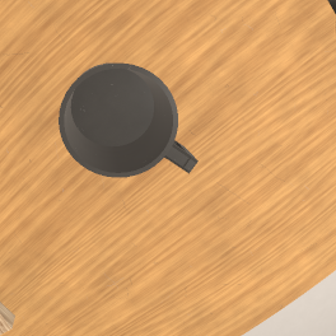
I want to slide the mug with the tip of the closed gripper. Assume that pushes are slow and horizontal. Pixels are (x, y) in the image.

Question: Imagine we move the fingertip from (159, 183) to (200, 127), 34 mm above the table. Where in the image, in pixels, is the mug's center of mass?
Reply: (121, 116)

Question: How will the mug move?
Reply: It slides, and turns counterclockwise by about 35° (seen from above).
